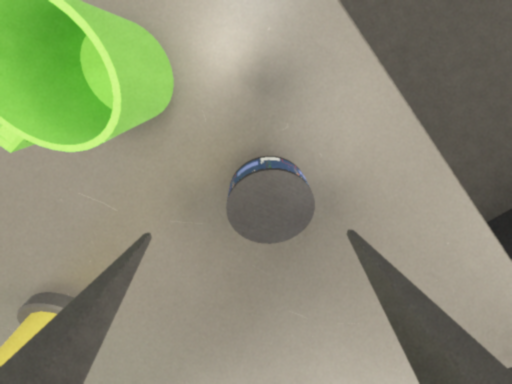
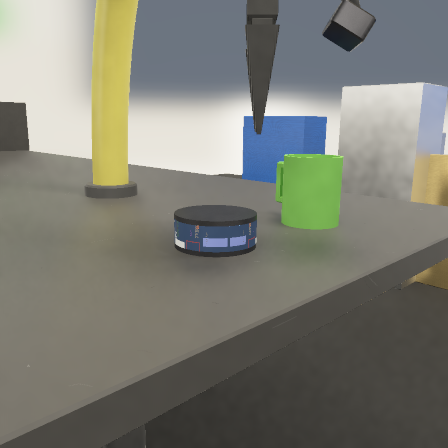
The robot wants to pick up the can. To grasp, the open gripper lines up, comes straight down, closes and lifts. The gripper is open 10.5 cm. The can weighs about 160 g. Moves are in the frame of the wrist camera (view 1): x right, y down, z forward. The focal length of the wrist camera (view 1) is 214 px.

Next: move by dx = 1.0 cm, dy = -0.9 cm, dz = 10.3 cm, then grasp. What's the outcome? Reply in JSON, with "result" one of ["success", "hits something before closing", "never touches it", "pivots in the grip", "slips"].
{"result": "success"}

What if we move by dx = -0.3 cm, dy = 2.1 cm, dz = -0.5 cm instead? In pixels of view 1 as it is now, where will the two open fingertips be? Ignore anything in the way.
(139, 278) and (344, 273)

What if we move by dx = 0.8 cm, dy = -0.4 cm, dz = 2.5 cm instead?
(181, 220) and (342, 218)

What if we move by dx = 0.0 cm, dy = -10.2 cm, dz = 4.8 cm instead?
(182, 86) and (320, 87)

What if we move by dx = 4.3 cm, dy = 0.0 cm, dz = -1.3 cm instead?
(228, 240) and (445, 236)

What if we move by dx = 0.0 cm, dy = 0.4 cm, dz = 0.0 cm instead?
(151, 242) and (346, 239)

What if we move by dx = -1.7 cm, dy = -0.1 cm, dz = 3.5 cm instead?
(151, 224) and (301, 221)

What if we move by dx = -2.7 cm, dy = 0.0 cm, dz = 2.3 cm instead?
(126, 228) and (290, 225)

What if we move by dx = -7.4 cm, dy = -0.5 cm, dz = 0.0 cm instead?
(10, 225) and (210, 222)
